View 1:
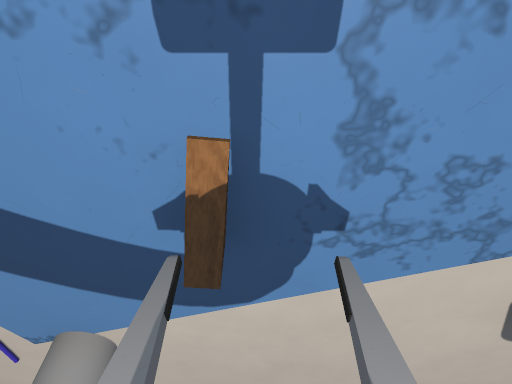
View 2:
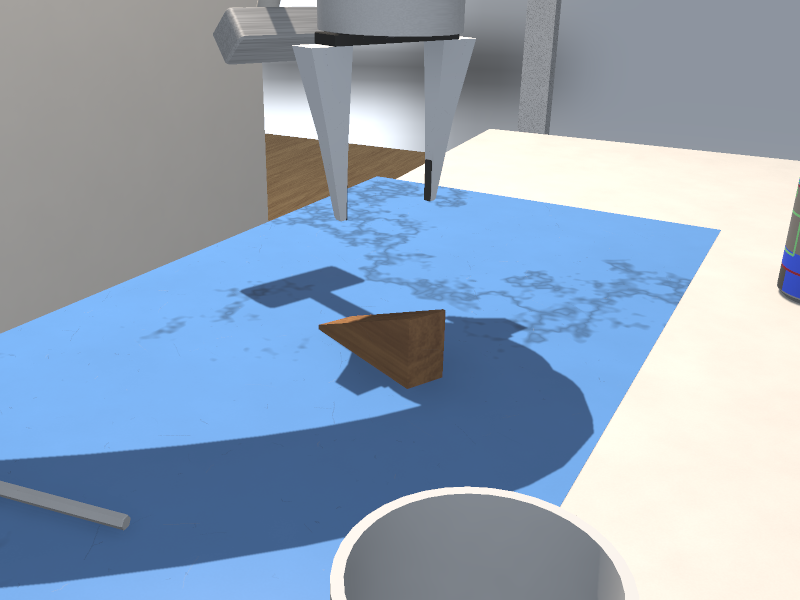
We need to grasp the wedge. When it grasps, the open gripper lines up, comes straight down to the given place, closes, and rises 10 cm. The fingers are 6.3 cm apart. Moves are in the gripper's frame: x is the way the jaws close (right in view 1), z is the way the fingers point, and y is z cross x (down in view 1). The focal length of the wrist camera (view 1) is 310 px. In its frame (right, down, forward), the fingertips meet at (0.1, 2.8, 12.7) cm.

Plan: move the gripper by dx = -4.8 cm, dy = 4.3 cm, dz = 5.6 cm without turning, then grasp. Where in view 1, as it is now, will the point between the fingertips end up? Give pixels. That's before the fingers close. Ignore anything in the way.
(183, 227)

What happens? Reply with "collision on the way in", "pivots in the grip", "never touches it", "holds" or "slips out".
holds
